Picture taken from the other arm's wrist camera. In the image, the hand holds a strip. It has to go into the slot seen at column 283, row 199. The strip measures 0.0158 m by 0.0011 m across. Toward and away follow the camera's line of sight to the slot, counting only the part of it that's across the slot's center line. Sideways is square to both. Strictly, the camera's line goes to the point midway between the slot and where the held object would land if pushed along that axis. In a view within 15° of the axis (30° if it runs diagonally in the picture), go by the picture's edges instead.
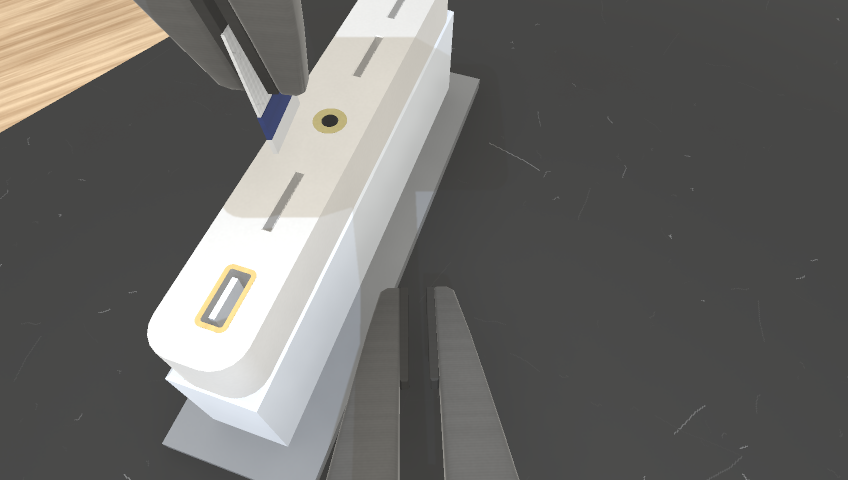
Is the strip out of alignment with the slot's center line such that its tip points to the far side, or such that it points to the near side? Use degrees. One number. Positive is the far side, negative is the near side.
-6

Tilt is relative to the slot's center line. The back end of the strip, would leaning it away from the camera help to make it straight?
No

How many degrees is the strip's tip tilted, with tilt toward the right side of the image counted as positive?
5°

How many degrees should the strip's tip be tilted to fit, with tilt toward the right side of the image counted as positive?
-5°

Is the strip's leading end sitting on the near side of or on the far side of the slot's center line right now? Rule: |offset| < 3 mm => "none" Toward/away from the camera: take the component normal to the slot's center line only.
Far side

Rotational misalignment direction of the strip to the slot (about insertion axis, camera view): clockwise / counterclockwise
counterclockwise

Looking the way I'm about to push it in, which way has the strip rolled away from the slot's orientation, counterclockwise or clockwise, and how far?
Counterclockwise, 9°.

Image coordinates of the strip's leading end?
(287,127)

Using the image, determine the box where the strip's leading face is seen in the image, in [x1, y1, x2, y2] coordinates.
[273, 103, 300, 154]

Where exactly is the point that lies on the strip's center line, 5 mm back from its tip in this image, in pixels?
(280,109)

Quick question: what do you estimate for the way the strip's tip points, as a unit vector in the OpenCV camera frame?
[0.11, 0.59, 0.80]

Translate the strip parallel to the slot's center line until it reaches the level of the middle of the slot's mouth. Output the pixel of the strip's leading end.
(296,160)

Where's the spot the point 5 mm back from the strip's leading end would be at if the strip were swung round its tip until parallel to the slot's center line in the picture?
(282,111)
